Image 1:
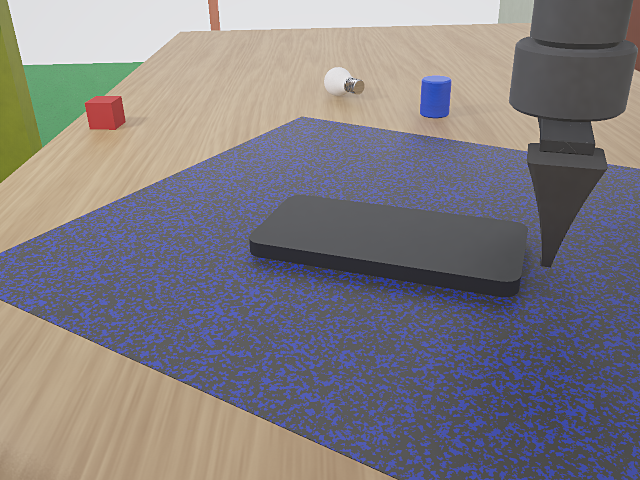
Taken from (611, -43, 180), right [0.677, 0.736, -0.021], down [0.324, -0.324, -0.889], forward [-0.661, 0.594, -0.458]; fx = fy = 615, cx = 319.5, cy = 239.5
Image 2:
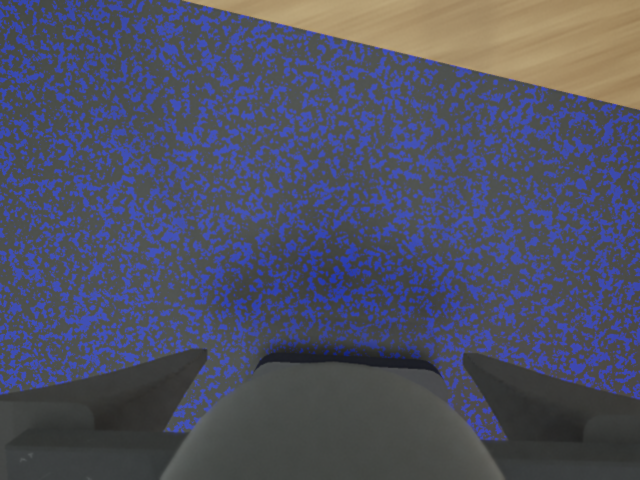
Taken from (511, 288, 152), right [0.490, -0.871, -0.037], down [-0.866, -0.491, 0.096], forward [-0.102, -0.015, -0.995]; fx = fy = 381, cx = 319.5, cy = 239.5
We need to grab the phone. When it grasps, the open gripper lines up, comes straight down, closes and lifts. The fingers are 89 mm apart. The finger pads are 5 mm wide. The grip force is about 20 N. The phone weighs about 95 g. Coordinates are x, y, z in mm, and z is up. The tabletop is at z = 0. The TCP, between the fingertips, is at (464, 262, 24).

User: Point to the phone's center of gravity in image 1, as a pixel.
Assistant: (388, 238)

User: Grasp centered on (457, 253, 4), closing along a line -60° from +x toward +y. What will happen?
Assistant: It slips out as the fingers close.
